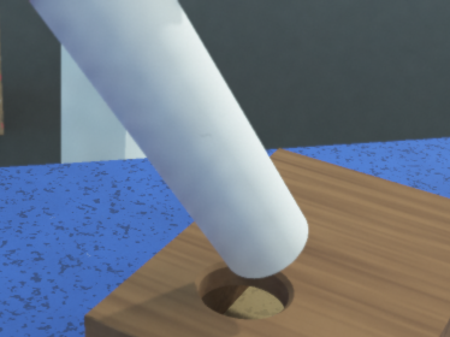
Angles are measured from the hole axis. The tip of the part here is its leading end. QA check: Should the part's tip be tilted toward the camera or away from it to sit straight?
The tip should be tilted 20° toward the camera.

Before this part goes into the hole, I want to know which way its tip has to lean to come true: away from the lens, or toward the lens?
Toward the lens

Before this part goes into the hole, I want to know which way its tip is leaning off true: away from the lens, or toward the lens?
Away from the lens

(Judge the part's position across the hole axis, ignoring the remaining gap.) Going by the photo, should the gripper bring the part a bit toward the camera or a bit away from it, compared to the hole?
A bit toward the camera, 3.0 mm.

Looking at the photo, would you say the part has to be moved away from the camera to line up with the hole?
No

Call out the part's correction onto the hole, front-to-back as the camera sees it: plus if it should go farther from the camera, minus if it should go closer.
-3.0 mm

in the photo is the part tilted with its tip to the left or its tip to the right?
right

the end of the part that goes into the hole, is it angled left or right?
right

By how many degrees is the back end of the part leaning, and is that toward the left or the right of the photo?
27°, toward the left.

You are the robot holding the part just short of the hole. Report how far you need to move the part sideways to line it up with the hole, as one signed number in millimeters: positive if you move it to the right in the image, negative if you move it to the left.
-4.0 mm

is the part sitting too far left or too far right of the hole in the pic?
too far right

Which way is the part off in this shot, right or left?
It's off to the right.
